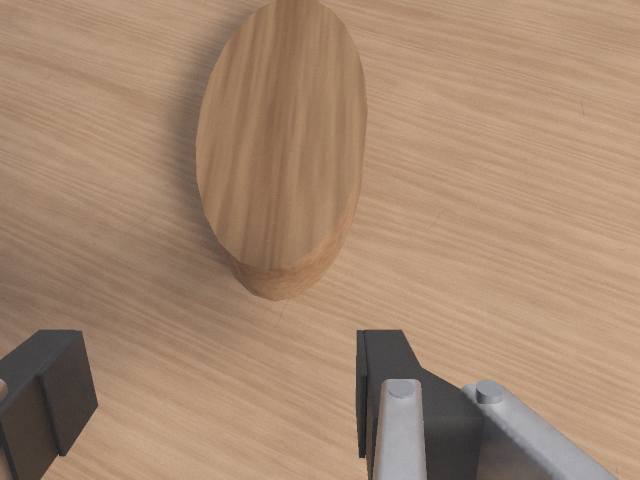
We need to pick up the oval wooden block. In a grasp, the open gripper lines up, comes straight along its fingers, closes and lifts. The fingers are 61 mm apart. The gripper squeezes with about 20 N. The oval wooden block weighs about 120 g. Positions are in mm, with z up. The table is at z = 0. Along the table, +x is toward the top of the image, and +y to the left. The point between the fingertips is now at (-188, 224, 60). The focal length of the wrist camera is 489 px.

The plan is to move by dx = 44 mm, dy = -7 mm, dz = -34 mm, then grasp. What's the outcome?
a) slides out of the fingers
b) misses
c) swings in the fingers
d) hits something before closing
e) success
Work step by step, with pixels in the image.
Open fingertips: (186, 261) and (369, 260)
Their height above the table: 27 mm
Way in: clear.
The fingers overlap it by 3 mm from their tips.
They meet a corner or a slope.
That's too steep for friction to hold.
Answer: a
